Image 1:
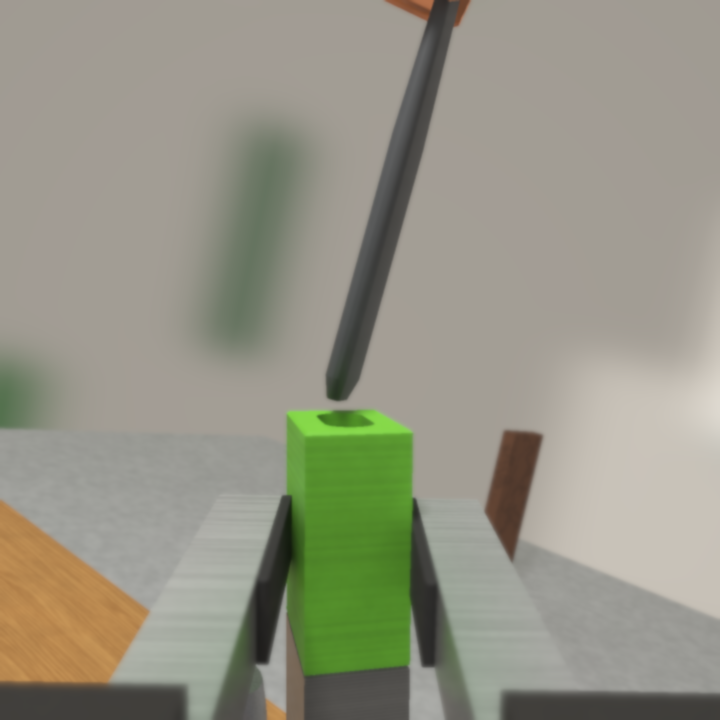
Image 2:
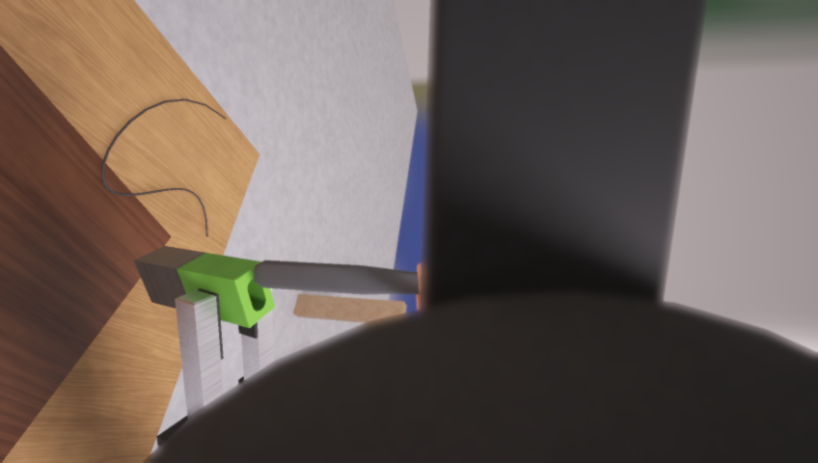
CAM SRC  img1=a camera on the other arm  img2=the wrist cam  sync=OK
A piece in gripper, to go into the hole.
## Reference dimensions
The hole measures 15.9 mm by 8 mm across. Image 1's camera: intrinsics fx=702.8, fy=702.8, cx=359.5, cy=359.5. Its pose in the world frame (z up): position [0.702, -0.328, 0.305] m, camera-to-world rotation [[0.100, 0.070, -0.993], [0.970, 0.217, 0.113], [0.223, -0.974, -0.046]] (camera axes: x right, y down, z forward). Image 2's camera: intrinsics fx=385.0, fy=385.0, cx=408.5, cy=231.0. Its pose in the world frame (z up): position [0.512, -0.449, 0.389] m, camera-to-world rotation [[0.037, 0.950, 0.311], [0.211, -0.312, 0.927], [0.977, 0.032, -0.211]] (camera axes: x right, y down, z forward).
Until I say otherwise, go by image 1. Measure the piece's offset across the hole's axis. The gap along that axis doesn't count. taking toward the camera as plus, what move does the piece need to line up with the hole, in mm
+10.6 mm

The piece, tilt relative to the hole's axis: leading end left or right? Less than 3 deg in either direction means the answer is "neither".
Left

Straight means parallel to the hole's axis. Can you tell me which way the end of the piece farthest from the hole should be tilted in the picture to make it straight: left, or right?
Left

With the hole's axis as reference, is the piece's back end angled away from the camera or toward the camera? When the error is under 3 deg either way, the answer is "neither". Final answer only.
neither

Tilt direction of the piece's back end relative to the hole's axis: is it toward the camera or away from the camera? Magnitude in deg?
Toward, 1 deg

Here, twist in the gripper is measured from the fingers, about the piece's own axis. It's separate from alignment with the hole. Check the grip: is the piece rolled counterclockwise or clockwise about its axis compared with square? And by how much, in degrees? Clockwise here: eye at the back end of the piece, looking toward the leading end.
Clockwise, 13 deg

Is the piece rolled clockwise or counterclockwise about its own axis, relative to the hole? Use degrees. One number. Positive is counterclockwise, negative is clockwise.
-28

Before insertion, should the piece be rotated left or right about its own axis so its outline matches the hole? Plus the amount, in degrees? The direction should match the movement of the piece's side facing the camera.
Right, 28 deg

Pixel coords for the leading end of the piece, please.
(336, 398)

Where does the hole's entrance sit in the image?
(344, 419)

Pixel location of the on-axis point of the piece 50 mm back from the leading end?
(413, 122)

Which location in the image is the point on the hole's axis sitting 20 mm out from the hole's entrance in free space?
(345, 296)

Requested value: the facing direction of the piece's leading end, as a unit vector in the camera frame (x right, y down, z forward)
[-0.27, 0.96, 0.06]

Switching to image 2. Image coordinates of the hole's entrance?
(256, 294)

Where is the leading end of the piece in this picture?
(255, 273)

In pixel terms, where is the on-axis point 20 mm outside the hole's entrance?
(292, 302)

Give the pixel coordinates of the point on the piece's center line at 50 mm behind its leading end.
(369, 280)

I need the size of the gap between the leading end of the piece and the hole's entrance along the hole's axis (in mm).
2.1 mm

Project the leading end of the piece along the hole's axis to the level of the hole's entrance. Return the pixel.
(251, 272)

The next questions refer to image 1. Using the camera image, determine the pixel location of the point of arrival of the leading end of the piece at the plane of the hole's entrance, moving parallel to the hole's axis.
(336, 410)

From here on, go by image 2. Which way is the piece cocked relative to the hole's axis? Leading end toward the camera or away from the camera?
Toward

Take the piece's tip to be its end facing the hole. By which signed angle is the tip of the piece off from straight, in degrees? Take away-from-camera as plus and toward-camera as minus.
-14°
